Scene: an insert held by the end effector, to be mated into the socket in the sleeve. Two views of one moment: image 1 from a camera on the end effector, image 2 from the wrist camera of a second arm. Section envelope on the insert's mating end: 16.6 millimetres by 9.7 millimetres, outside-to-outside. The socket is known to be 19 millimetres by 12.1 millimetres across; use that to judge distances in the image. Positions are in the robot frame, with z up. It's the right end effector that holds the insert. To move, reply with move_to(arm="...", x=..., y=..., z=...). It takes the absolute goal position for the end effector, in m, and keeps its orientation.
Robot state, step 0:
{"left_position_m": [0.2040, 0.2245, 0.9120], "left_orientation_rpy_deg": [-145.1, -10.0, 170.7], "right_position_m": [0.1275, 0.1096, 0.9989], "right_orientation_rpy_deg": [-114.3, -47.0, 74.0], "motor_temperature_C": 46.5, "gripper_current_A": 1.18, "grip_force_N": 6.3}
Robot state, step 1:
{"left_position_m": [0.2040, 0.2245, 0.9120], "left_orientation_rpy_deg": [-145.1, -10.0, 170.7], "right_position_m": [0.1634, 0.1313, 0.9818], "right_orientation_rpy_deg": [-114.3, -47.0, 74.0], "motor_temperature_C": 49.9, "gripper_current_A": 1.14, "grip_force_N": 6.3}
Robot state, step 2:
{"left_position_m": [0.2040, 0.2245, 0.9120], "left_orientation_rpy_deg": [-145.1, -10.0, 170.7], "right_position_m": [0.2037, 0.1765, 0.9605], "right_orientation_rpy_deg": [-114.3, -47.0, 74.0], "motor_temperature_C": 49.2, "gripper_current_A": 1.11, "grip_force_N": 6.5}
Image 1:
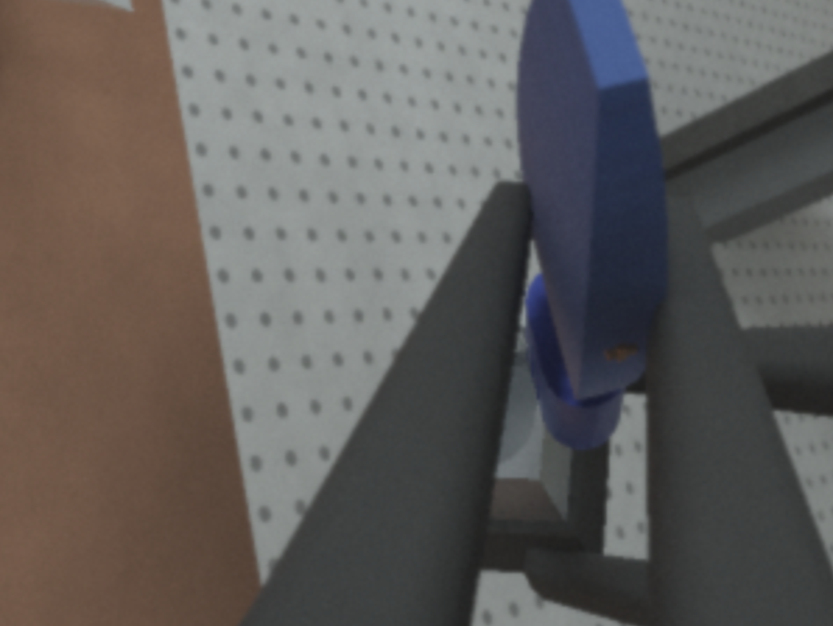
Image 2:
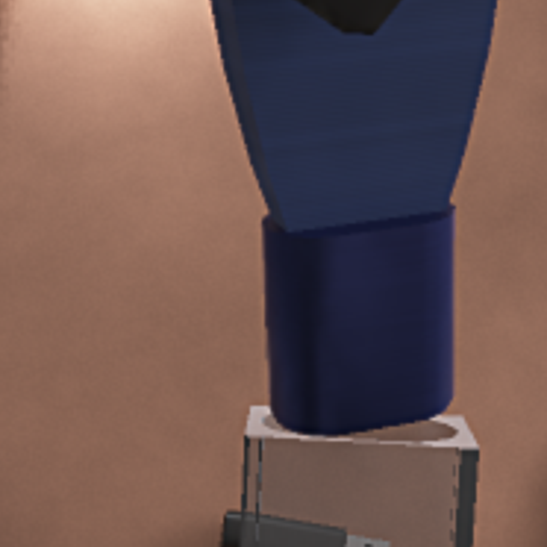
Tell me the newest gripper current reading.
1.11 A
